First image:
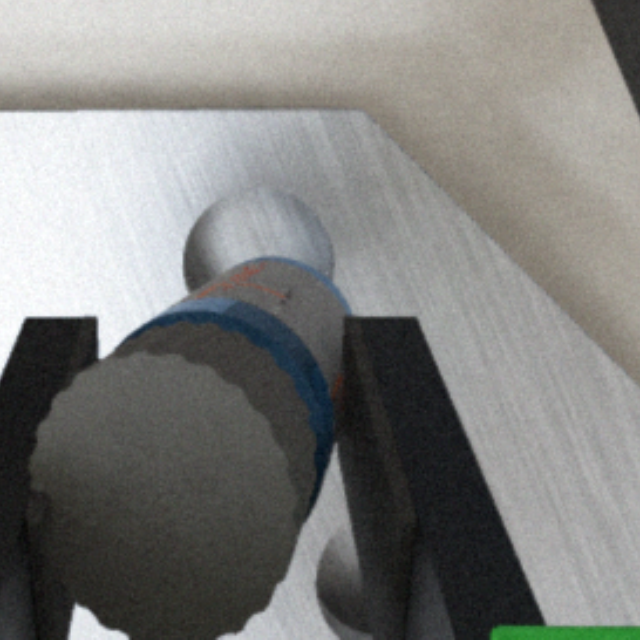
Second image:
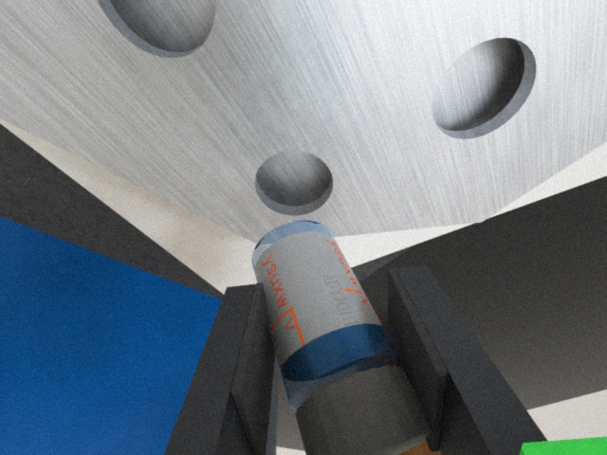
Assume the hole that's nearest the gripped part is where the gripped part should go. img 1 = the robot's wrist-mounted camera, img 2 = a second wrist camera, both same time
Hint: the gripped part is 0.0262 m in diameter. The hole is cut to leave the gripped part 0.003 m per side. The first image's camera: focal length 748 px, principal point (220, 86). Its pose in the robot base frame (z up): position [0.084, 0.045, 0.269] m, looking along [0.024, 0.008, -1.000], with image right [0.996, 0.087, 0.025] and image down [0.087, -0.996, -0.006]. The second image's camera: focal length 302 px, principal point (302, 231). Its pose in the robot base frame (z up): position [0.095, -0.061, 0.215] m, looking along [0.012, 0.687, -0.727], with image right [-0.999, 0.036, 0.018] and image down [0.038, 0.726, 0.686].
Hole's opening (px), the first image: (258, 264)
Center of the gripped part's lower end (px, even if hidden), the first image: (277, 338)
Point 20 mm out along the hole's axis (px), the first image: (267, 289)
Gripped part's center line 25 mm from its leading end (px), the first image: (240, 386)
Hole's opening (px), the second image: (294, 185)
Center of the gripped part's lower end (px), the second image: (291, 247)
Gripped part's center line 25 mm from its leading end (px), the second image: (319, 316)
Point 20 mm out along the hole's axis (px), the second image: (293, 217)
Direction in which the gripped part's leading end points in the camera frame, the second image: [-0.31, -0.68, 0.67]
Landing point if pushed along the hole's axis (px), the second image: (292, 179)
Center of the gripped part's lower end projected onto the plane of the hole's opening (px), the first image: (259, 278)
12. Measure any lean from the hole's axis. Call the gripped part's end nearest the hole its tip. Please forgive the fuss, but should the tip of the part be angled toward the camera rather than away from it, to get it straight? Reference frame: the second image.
No
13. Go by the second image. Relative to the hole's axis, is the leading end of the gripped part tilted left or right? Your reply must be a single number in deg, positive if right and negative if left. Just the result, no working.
-17
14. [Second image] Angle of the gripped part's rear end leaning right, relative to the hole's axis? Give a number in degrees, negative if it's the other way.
17
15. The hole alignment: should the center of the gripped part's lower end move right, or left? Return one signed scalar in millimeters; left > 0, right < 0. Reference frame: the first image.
0.1
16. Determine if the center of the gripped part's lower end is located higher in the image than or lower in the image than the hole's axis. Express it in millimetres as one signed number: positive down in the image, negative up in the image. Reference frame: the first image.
3.0
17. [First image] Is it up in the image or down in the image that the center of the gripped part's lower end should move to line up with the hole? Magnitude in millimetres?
Up, 3.0 mm
